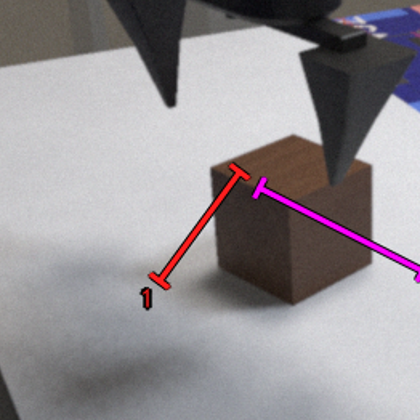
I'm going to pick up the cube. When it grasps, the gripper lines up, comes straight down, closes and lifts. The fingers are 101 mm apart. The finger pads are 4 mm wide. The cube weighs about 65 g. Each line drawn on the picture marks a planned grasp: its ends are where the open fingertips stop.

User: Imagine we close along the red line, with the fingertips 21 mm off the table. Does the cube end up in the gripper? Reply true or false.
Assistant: false
